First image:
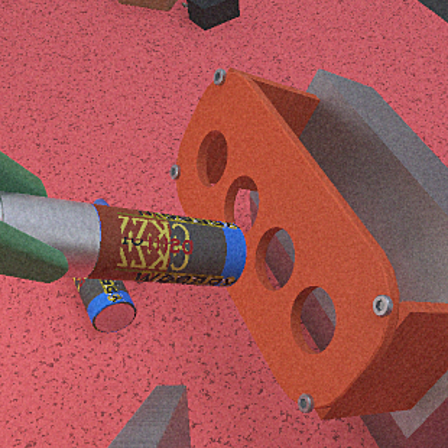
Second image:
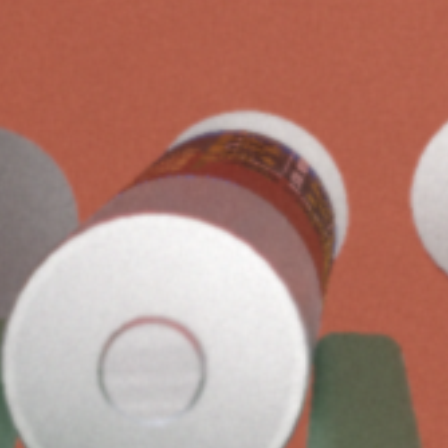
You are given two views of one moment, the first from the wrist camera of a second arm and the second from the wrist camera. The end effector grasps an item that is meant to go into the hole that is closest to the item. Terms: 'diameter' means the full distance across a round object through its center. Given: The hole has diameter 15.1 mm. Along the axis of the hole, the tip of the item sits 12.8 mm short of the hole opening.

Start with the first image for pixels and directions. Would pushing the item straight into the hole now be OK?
Yes. It's lined up and straight, so push it straight in.
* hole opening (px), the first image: (274, 259)
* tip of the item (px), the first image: (228, 255)
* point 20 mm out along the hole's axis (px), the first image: (201, 252)
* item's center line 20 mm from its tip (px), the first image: (147, 246)
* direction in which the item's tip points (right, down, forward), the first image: [0.76, 0.02, 0.65]
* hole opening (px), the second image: (245, 213)
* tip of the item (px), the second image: (232, 233)
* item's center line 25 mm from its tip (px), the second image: (200, 287)
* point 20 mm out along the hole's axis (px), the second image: (223, 248)
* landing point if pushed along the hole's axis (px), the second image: (245, 212)
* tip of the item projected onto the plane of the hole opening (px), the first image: (273, 259)
